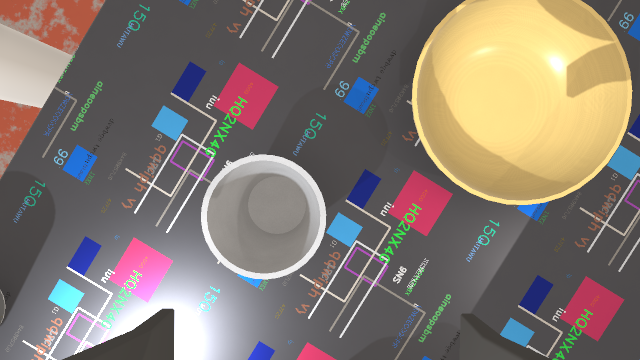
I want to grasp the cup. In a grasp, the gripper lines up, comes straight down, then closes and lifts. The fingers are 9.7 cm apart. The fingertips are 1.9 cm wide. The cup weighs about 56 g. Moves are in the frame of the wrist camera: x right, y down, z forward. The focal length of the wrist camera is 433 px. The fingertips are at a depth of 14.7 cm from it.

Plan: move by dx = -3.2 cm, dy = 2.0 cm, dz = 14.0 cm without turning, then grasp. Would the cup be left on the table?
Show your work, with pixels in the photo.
Open fingertips: [197, 290] and [343, 293]
Their height above the table: 5.1 cm
Way in: clear.
Between the pads: nothing. They close 0.7 cm to the side of it.
Answer: Yes
